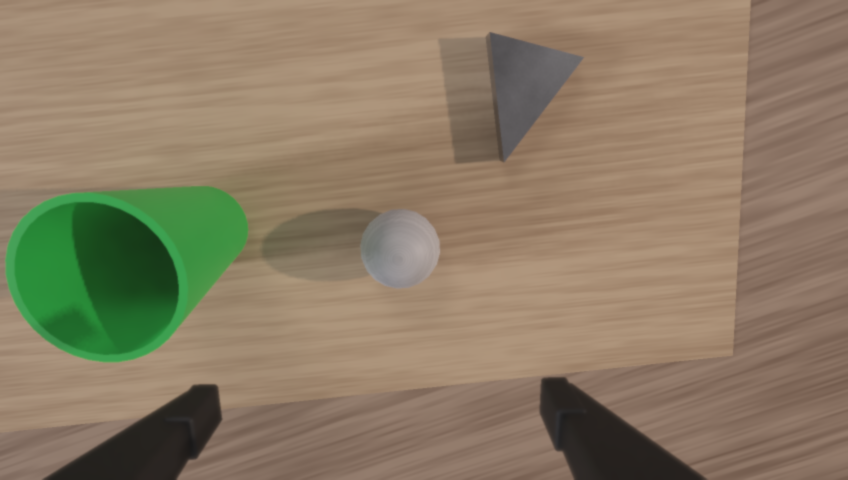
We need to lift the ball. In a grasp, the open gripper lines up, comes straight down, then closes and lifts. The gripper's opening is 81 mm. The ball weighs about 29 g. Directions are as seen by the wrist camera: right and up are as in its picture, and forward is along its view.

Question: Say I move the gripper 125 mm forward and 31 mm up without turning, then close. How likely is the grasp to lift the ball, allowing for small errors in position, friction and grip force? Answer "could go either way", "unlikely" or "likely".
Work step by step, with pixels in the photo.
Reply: Open fingertips: (324, 259) and (481, 256)
Their height above the table: 51 mm
Way in: clear.
Between the pads: nothing. They close 6 mm short of it.
Answer: unlikely

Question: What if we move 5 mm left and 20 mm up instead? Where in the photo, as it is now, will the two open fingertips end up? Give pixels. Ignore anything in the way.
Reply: (200, 321) and (519, 315)
